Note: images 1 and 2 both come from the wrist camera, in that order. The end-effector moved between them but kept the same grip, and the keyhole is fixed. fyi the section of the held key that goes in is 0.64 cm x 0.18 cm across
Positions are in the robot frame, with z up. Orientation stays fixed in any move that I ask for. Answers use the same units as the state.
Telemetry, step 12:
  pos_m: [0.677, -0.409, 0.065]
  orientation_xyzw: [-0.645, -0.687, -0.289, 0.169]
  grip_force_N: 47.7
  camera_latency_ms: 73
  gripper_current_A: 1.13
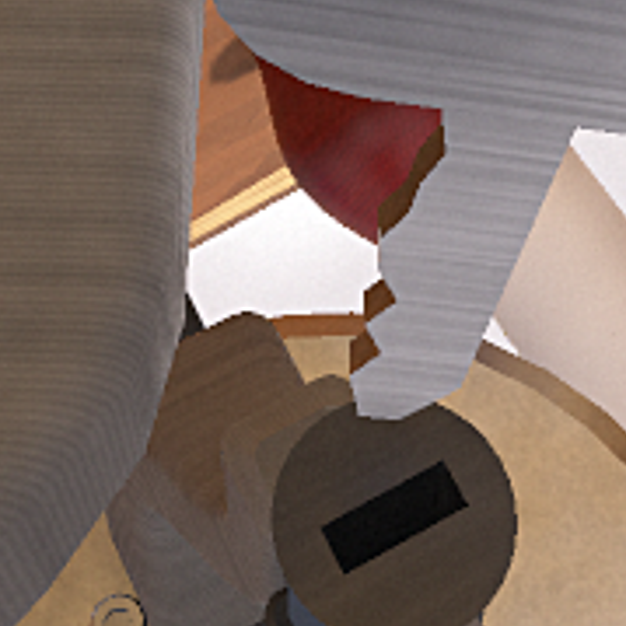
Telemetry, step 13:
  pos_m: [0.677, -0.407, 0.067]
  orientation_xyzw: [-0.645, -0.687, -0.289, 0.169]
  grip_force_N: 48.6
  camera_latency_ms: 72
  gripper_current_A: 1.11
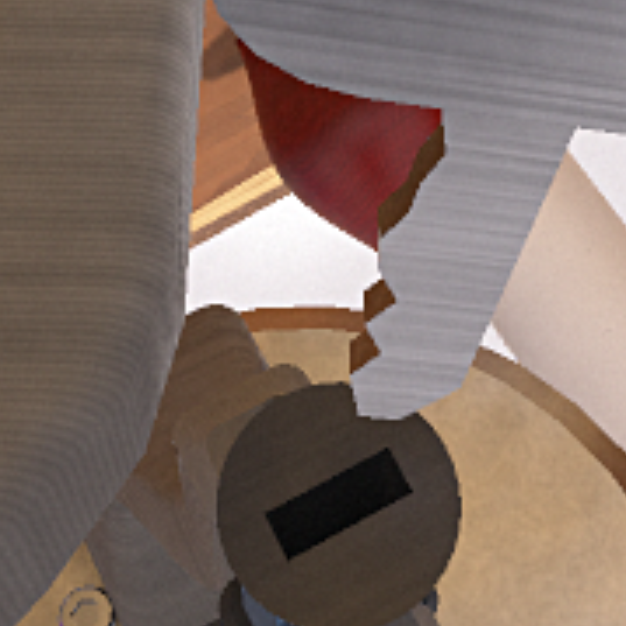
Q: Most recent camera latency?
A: 72 ms
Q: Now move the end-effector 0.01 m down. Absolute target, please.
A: [0.677, -0.407, 0.057]
